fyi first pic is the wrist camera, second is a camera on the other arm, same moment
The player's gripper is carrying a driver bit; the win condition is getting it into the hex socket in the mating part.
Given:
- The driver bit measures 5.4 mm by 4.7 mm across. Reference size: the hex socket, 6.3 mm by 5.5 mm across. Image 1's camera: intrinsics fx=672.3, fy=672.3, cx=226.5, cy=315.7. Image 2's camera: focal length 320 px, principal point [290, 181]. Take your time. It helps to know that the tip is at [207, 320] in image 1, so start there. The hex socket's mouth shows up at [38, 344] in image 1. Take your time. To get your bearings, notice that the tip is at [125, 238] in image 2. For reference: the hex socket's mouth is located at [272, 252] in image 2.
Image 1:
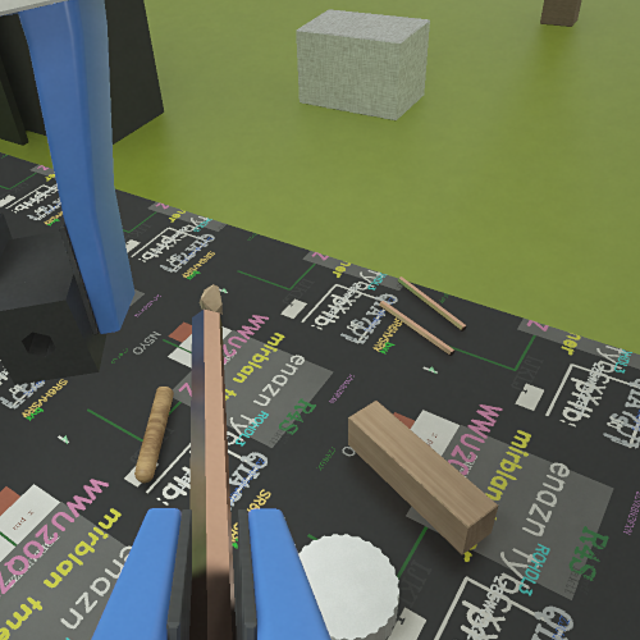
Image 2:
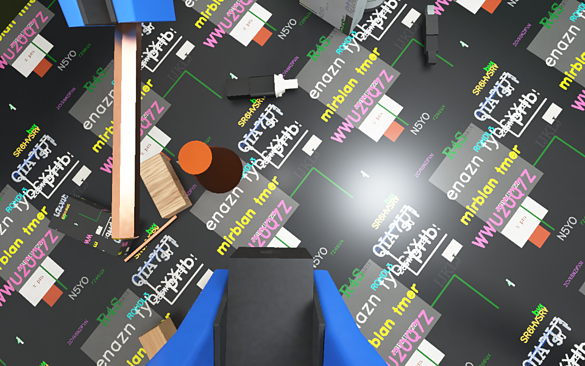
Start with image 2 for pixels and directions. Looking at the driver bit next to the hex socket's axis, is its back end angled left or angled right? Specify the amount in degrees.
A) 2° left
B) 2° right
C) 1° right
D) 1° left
A
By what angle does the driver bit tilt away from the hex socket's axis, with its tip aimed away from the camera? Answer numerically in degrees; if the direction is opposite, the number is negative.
0
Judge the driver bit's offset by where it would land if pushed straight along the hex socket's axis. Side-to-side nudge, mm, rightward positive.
31.4 mm
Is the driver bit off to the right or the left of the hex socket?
It's off to the left.
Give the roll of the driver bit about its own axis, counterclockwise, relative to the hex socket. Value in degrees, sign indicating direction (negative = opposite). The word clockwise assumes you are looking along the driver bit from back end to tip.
-1
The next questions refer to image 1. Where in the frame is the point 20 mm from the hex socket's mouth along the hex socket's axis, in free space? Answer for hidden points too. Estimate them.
[11, 429]
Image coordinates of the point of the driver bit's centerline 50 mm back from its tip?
[212, 598]
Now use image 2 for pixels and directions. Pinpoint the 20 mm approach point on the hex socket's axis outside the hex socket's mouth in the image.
[273, 164]
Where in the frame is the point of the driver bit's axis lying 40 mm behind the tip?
[128, 58]
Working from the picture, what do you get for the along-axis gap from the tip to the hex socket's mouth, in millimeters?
2.8 mm
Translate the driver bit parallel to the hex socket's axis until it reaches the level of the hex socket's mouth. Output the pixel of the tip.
[124, 251]
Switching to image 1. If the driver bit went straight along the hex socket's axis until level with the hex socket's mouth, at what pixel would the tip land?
[207, 309]
